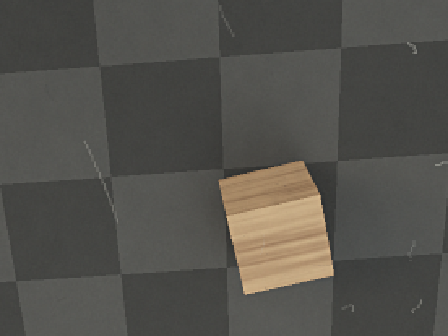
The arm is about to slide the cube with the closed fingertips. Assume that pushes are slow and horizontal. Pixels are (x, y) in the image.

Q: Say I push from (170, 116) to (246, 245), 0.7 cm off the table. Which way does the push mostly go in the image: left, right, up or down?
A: down

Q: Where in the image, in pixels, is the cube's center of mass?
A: (274, 225)

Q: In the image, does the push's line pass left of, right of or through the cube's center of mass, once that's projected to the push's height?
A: Left of it

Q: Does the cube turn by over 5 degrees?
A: Yes.
